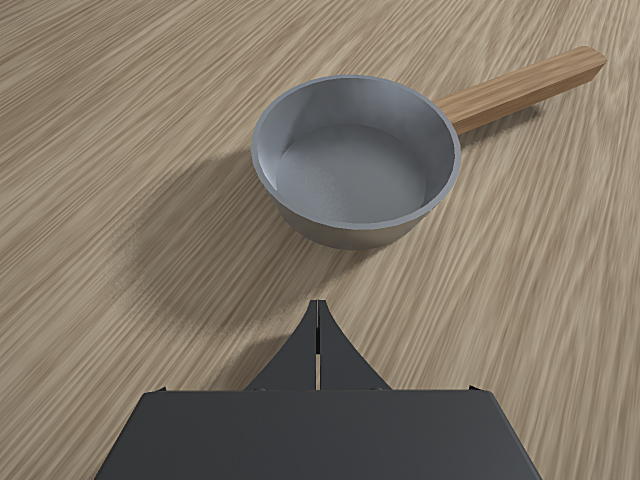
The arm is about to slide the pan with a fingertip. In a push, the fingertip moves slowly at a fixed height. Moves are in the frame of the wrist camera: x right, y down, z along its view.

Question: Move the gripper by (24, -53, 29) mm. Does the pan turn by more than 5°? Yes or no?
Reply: No

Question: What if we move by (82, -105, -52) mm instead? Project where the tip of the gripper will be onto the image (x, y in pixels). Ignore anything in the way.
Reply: (550, 47)

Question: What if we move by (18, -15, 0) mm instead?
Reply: (353, 281)

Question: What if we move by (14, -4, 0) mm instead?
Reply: (345, 303)
